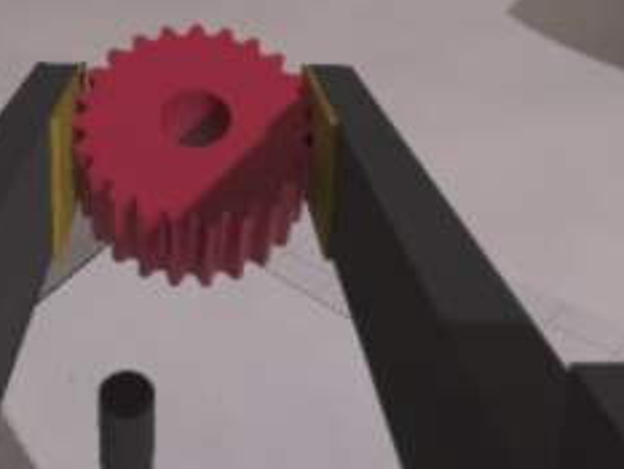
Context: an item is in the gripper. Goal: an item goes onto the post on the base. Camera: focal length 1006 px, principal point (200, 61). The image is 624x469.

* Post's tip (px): (126, 390)
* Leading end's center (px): (191, 183)
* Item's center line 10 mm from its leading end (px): (194, 135)
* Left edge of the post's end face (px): (102, 390)
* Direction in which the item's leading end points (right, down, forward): [-0.04, 0.63, 0.78]
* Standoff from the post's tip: 3.8 mm
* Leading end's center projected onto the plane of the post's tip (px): (190, 207)
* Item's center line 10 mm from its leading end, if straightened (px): (194, 117)
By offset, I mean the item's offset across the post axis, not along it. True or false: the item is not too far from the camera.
False
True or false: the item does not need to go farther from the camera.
True
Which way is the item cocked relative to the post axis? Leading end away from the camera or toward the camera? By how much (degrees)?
Away, 16 degrees
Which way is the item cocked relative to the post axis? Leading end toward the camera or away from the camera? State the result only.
Away
